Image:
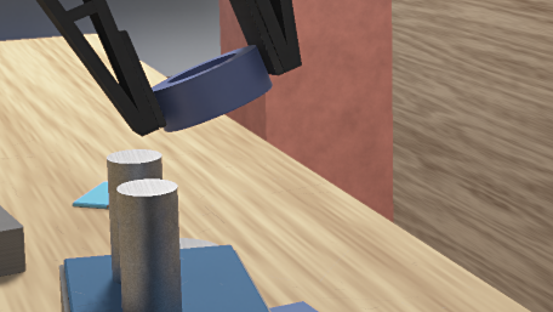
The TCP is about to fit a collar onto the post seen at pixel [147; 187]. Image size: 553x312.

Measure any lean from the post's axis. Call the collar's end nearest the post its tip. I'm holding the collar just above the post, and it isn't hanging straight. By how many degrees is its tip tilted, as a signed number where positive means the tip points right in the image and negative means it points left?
21°

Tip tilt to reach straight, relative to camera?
6° away from the camera.

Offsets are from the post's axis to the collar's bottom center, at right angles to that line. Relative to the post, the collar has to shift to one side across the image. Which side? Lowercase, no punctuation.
left

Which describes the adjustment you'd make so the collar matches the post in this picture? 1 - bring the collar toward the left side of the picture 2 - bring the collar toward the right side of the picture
1

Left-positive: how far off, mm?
-16.8 mm

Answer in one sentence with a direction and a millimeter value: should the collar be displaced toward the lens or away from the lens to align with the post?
It should be displaced 27.7 mm away from the lens.
